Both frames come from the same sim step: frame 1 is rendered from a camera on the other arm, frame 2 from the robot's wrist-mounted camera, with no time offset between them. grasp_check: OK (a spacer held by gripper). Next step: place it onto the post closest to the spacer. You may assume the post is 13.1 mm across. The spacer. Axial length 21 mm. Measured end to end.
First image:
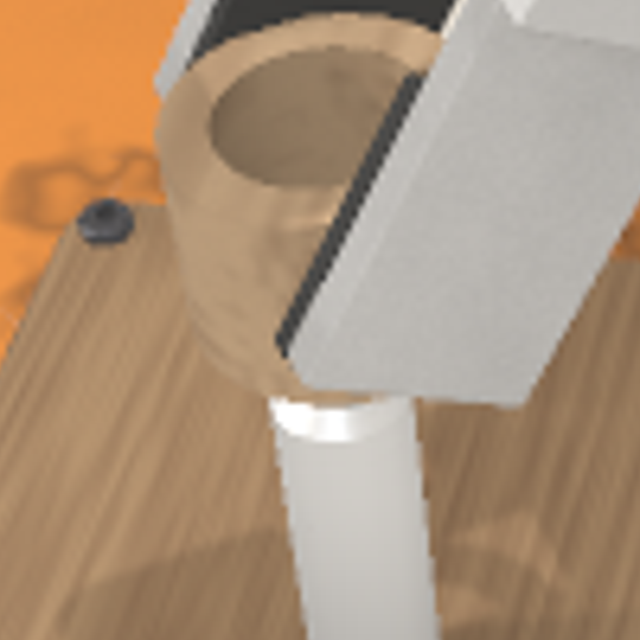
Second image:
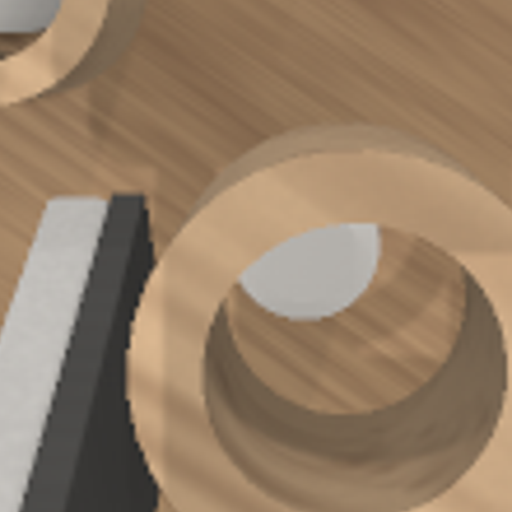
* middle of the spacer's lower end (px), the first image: (347, 296)
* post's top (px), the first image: (337, 374)
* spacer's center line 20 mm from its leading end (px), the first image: (322, 124)
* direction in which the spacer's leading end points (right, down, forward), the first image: [0.12, 0.73, 0.67]
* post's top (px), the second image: (303, 250)
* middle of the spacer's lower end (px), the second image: (346, 297)
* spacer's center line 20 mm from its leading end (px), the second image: (355, 370)
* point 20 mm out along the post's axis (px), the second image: (286, 306)
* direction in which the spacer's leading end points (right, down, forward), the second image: [-0.05, -0.10, 0.99]
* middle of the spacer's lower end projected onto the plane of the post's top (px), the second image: (347, 283)
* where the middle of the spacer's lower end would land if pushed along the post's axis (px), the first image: (352, 337)
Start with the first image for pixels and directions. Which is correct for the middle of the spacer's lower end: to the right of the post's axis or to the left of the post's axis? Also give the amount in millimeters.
right, 1.8 mm
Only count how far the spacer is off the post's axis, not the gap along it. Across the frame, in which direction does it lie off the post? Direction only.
right
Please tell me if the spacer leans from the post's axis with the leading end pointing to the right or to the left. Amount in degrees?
right, 1°
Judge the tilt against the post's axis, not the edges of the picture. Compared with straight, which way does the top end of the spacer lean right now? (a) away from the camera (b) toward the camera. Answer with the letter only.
a
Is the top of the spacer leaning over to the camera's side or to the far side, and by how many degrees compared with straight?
To the far side, 3 degrees.
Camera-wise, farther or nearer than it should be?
Farther
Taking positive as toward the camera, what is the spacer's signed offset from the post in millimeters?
-4.3 mm
